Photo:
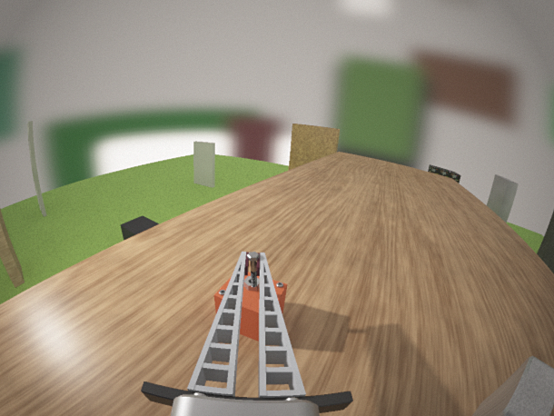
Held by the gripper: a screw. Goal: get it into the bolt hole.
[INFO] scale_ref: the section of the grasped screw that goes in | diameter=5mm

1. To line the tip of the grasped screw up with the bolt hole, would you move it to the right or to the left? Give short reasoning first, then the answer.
Bottom at [254, 285], bolt hole at [252, 280]
Gap along the axis ≈ 2.7 mm
Pushed straight in, it lands at [254, 287]
Its miss has a component of 2.2 px to the right
Scale that way ≈ 1.18 px/mm
Offset = 2.2 / 1.18 = 1.9 mm
Answer: Left
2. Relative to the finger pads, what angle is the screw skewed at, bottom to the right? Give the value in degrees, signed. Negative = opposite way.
+3
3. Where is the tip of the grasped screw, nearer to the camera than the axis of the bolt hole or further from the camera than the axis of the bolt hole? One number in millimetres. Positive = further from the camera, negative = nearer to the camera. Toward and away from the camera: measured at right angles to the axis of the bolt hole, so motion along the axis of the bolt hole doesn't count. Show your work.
Bottom at [254, 285], bolt hole at [252, 280]
Gap along the axis ≈ 2.7 mm
Pushed straight in, it lands at [254, 287]
Its miss has a component of 7.0 px nearer to the camera
Scale that way ≈ 0.77 px/mm
Offset = 7.0 / 0.77 = 9.1 mm
Answer: -9.1
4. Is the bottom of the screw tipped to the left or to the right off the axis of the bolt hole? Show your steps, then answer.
Bottom at [254, 285]
30 mm back along its center line: [253, 256]
If it were straight, that would be at [255, 256]
The difference has a component of 2.3 px to the left
At about 1.33 px/mm, that's 2.3 / 1.33 = 1.7 mm
Its rear end leans asin(1.7 / 30) = 3° that way, so its bottom points to the right
Answer: Right
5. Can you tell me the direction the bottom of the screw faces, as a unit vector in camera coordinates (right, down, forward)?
[-0.01, 0.91, 0.42]
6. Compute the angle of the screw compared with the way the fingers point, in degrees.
89°
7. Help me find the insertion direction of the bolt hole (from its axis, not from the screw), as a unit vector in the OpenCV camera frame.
[-0.07, 0.92, 0.39]
